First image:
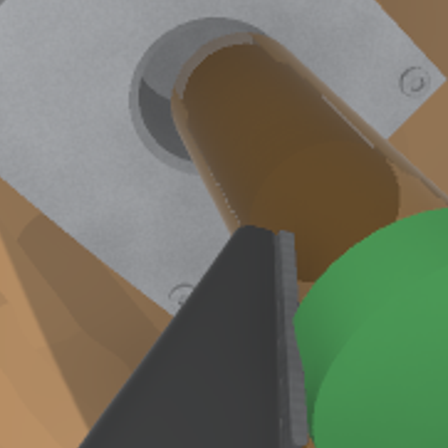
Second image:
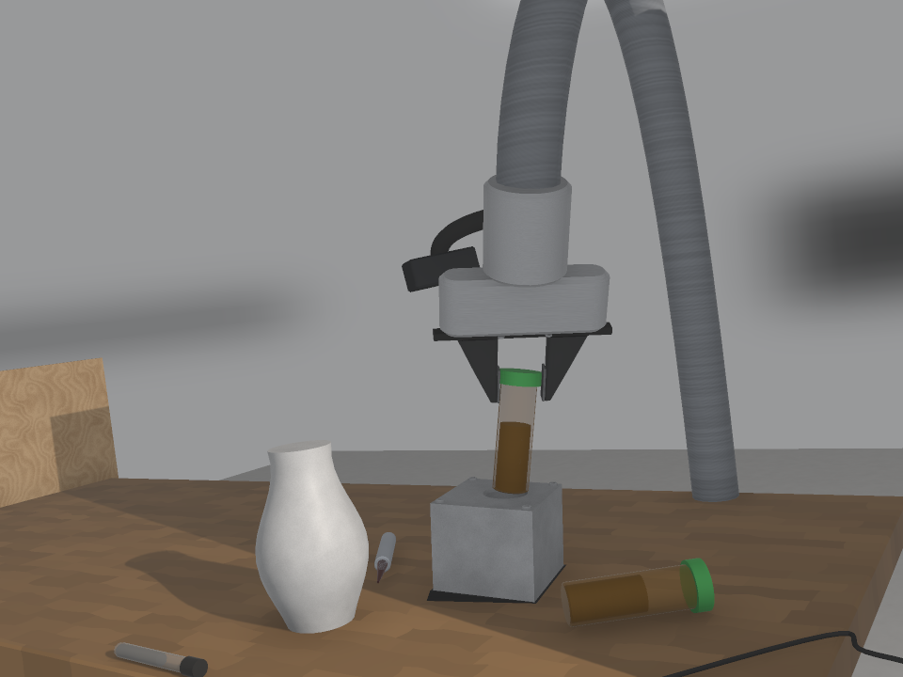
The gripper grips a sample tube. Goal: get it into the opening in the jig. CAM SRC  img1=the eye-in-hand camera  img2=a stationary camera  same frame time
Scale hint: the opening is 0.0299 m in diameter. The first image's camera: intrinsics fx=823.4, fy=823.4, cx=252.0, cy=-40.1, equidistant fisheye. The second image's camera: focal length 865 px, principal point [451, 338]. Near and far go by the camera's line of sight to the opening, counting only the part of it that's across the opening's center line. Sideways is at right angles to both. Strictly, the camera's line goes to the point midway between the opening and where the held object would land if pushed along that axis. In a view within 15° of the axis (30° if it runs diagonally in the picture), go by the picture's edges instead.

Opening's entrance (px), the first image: [213, 99]
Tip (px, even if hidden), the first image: [238, 97]
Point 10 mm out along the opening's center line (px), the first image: [220, 116]
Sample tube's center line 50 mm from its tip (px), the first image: [326, 214]
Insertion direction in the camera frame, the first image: [-0.17, -0.16, 0.97]
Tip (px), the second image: [510, 489]
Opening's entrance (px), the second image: [505, 492]
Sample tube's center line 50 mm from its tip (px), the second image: [515, 424]
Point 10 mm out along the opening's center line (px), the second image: [504, 479]
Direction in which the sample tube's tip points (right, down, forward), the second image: [-0.08, 1.00, 0.06]
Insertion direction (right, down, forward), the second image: [0.03, 1.00, 0.08]
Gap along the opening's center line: 1.5 mm
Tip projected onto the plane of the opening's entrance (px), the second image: [510, 491]
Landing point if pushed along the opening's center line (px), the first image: [236, 94]
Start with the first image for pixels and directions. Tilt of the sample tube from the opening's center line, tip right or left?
Left
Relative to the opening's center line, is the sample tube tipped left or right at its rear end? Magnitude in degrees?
Right, 5°
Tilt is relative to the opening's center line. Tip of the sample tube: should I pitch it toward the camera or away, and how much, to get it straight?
Away, 4°
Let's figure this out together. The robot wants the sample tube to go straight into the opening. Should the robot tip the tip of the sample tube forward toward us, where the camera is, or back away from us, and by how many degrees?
Back away from us, 4 degrees.
